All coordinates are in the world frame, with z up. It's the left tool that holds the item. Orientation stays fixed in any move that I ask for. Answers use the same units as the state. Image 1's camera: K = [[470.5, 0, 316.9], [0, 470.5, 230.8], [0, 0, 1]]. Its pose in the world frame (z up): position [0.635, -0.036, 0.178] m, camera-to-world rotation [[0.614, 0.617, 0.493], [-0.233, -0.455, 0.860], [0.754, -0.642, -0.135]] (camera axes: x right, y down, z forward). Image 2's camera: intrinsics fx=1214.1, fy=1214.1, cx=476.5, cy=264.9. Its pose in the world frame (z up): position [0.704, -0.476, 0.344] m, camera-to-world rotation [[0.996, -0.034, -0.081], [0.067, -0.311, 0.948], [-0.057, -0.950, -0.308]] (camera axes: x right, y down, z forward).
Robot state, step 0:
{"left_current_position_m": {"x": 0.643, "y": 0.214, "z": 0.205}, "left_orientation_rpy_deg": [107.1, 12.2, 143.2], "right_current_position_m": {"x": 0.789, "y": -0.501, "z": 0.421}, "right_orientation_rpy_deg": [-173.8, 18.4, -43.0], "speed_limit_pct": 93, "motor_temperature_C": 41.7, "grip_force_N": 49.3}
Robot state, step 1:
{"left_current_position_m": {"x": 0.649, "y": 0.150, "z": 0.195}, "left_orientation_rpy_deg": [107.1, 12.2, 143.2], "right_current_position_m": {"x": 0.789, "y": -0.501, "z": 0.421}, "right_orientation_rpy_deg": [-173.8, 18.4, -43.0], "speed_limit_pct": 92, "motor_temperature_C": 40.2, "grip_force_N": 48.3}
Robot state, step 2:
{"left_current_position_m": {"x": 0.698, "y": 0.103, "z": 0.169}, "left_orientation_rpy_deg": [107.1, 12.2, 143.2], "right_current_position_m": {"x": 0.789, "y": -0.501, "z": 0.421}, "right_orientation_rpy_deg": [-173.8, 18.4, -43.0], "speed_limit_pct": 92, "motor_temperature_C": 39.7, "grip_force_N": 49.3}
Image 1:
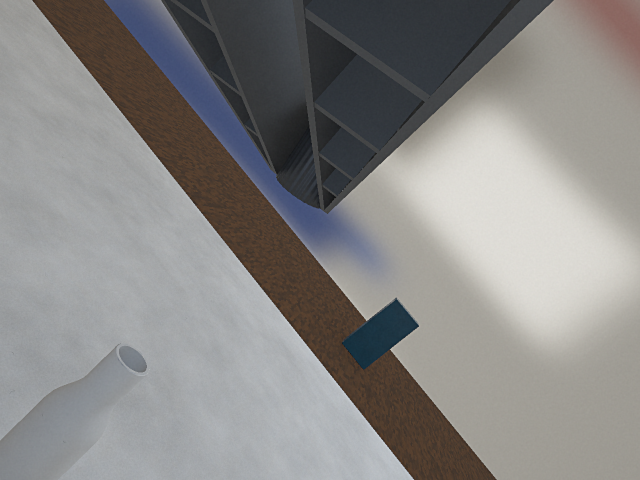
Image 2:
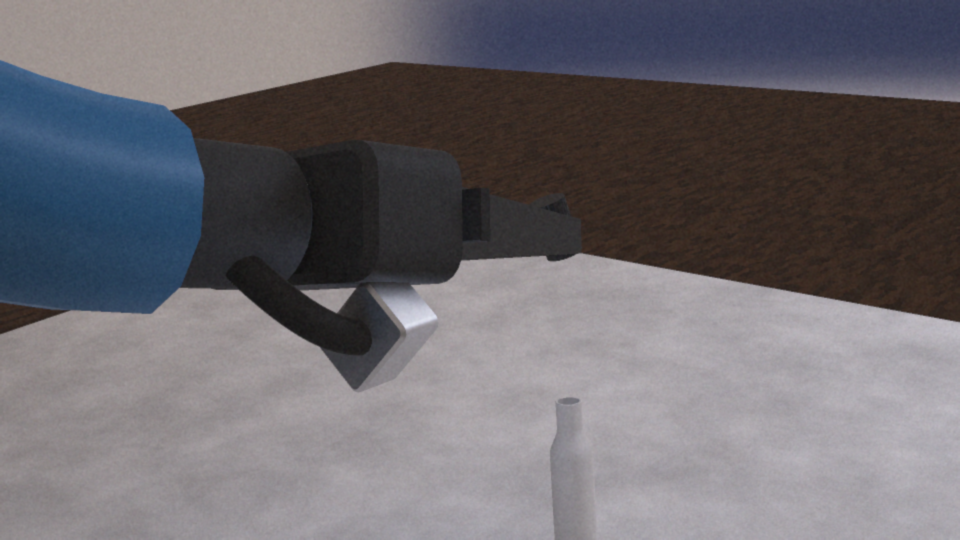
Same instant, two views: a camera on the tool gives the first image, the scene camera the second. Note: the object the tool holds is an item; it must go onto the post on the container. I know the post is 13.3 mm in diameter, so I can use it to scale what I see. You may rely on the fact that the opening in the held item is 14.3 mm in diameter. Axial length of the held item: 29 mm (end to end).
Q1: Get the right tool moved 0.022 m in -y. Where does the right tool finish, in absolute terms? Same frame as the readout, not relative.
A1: {"x": 0.789, "y": -0.523, "z": 0.421}
